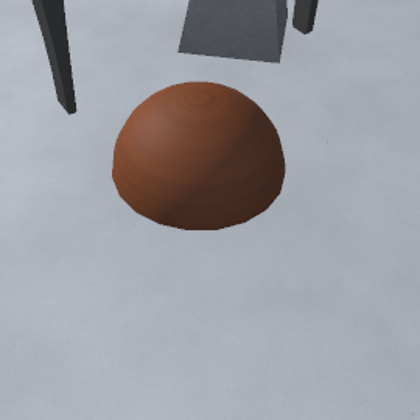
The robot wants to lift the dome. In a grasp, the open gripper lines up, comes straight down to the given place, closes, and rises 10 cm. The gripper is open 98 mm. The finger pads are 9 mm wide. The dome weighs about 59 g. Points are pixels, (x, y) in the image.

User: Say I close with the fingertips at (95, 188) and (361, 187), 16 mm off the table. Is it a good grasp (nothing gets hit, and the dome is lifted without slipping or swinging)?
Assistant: No
